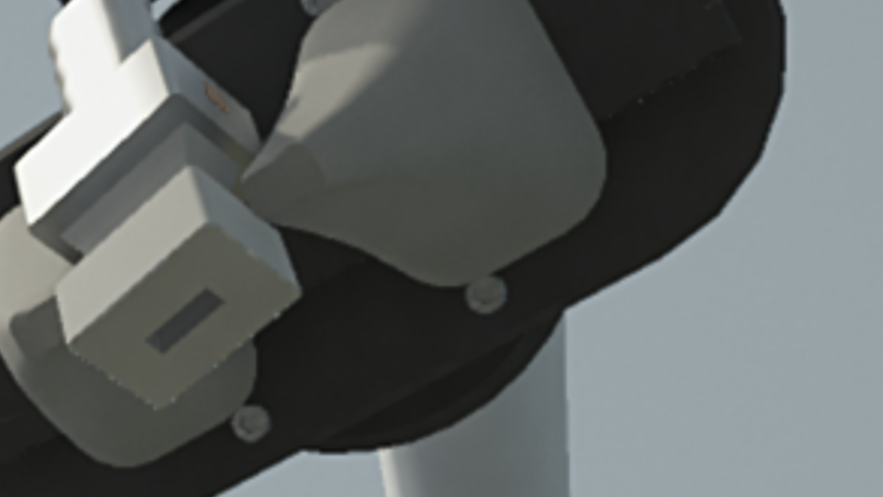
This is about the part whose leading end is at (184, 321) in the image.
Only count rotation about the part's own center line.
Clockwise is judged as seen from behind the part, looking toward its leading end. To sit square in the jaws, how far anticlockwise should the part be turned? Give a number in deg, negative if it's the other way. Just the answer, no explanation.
+9
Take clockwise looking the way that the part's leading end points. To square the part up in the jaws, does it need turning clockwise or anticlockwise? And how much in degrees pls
Anticlockwise, 9°
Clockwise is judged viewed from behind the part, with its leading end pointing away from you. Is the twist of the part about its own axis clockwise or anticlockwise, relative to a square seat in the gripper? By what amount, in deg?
Clockwise, 9°
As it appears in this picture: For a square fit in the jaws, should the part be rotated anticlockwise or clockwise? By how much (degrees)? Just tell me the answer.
Clockwise, 9°
